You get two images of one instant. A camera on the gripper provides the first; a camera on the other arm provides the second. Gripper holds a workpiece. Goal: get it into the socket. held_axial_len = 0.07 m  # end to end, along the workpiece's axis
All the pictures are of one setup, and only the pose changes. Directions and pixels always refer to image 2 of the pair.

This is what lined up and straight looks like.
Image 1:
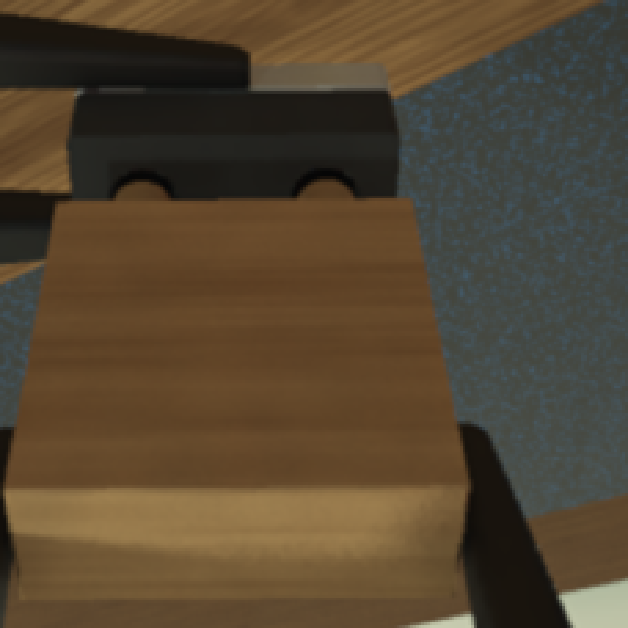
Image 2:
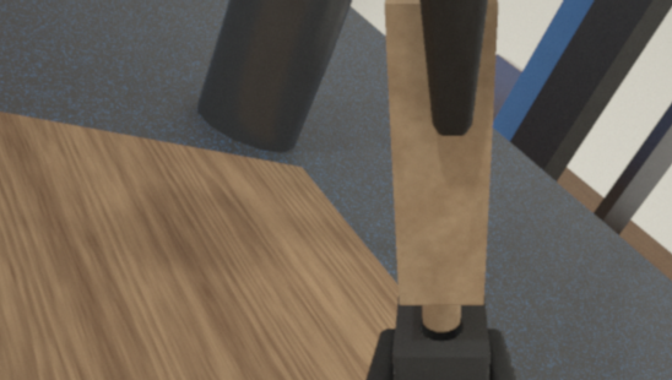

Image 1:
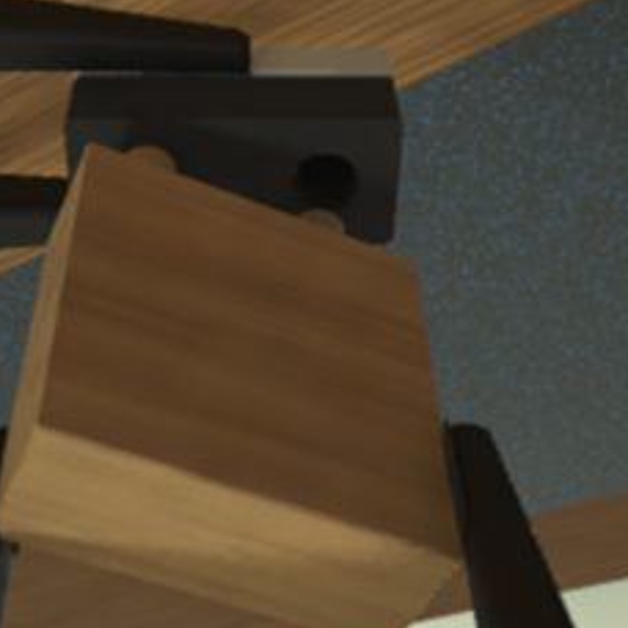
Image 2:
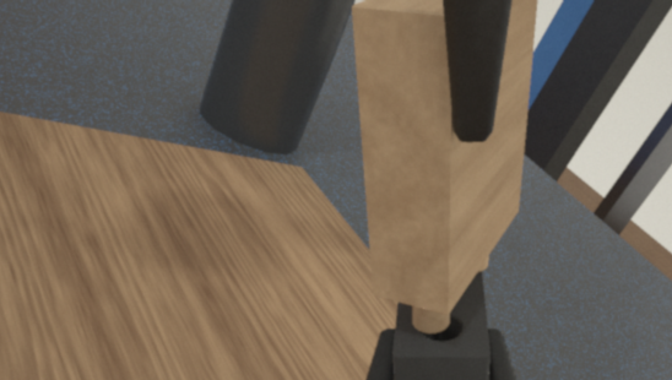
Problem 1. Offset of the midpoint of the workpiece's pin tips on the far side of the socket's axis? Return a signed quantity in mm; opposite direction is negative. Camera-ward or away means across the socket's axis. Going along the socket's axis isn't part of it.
0.0
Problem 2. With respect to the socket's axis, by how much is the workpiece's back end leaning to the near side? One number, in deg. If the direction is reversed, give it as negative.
1
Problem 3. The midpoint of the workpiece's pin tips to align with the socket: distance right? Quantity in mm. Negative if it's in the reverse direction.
-2.9
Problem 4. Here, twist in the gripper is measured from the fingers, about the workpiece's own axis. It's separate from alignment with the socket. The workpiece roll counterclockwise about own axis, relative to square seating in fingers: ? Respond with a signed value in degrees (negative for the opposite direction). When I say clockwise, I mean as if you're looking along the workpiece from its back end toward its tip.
-23
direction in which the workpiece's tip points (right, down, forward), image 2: [-0.01, 0.81, 0.59]

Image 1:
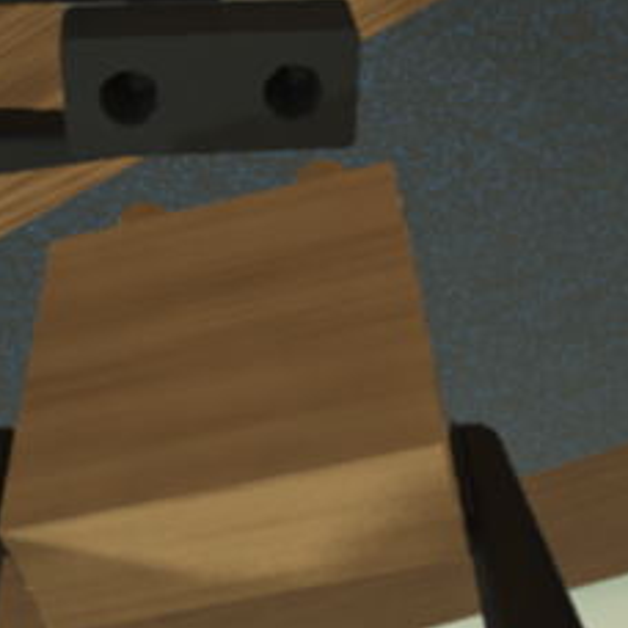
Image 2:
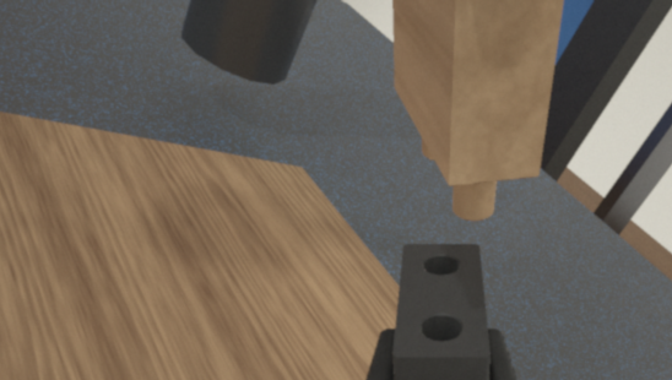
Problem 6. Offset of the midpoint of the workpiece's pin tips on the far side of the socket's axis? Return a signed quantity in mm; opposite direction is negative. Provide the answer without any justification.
1.6
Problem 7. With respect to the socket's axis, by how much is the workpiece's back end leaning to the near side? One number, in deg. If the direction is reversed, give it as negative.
4
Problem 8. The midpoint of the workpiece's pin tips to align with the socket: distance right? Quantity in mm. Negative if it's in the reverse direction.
-3.1
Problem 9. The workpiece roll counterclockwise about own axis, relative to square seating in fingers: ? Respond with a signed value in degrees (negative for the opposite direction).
15
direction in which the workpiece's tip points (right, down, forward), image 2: [-0.03, 0.78, 0.63]
